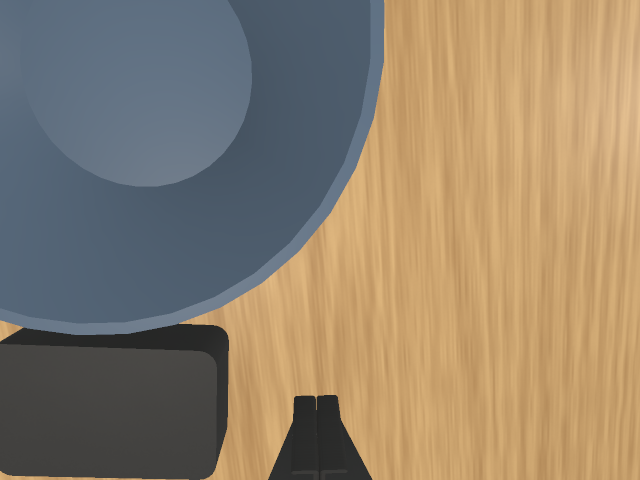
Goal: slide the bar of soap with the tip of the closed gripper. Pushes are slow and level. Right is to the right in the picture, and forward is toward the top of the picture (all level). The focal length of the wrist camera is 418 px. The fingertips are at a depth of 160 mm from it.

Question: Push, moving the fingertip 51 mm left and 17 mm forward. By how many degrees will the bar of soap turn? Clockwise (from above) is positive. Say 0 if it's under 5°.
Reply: -13

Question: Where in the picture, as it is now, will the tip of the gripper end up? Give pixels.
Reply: (177, 370)

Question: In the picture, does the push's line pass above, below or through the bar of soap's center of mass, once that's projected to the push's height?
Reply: Above it
